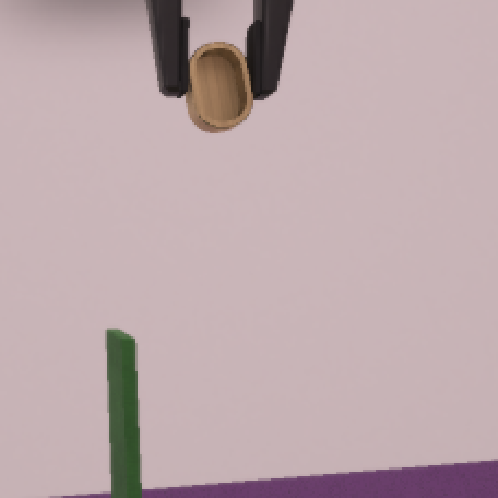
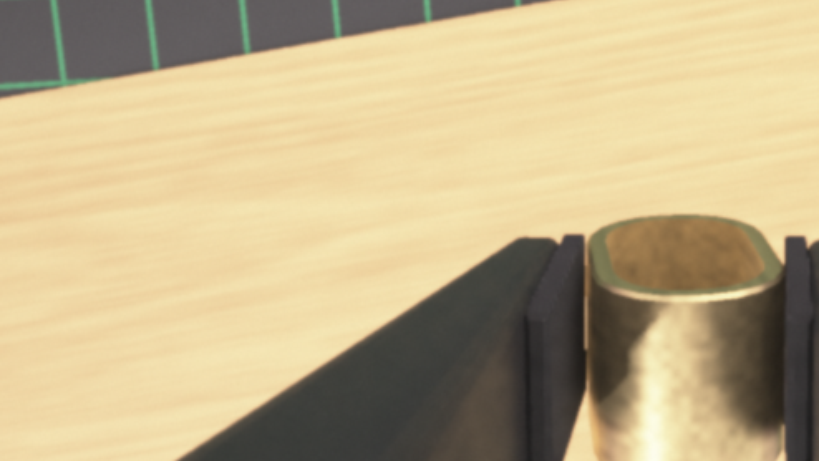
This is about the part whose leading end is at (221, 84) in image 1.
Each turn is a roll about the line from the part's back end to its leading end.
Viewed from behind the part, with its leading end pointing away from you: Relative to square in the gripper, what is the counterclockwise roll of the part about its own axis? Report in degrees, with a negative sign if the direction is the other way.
-11.0
